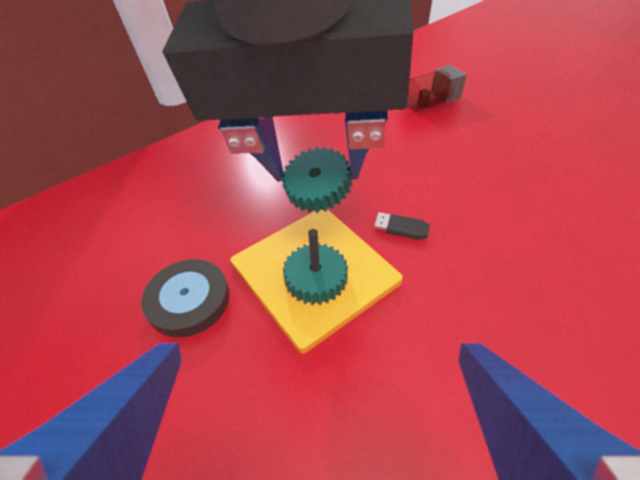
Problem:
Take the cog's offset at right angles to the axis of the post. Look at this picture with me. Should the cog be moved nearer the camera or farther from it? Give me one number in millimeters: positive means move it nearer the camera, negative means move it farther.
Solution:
+32.9 mm

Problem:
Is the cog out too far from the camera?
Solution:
Yes

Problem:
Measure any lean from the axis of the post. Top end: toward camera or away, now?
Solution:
toward

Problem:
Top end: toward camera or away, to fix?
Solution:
away

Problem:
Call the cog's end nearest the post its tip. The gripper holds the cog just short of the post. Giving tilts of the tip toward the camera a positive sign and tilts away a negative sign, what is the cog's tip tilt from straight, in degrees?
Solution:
-9°

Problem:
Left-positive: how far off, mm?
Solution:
-5.2 mm

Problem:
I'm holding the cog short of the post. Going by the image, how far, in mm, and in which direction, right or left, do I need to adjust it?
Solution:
5.2 mm, left

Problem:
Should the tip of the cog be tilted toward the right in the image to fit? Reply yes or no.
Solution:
no

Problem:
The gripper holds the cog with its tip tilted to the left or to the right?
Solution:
The tip is tilted to the right.

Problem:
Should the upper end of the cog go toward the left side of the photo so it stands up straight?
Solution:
No
